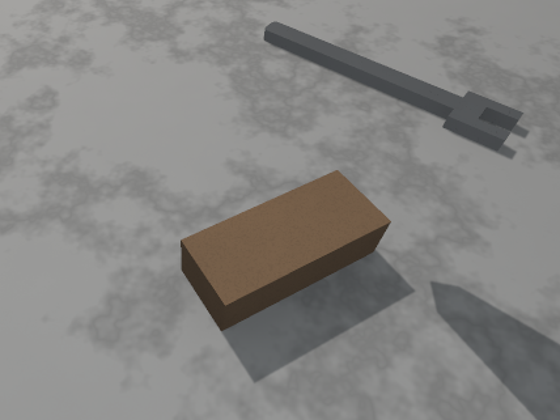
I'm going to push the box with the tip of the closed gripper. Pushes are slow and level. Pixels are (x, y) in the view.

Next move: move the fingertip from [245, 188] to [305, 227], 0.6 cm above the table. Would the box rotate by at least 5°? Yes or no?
Yes
